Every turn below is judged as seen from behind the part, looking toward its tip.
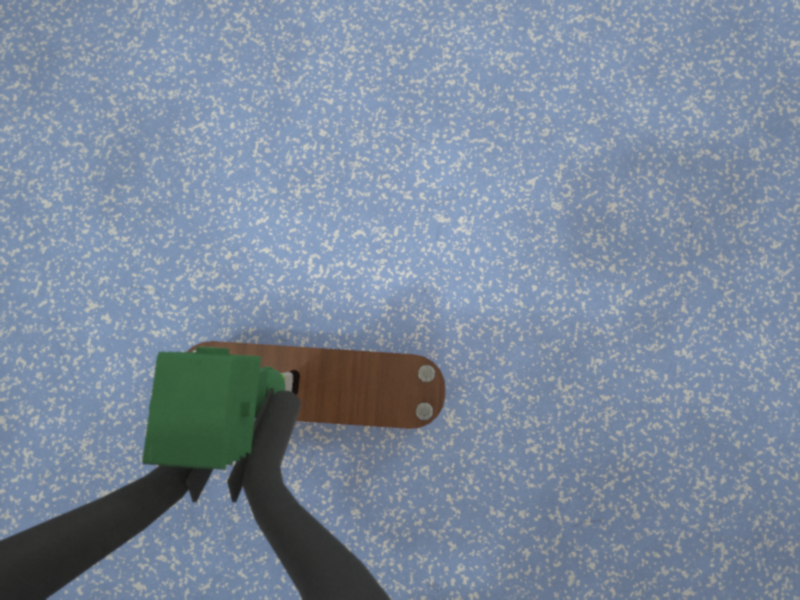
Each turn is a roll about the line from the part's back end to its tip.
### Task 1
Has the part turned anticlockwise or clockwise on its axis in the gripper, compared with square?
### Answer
Clockwise
